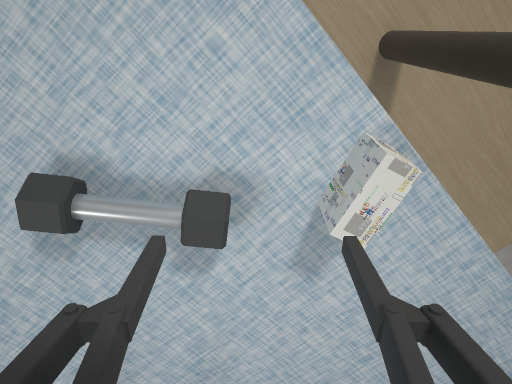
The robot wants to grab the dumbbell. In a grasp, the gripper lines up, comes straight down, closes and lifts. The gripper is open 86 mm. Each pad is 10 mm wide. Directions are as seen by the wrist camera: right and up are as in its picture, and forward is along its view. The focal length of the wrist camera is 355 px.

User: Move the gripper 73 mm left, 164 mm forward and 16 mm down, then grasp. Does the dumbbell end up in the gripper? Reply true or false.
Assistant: false
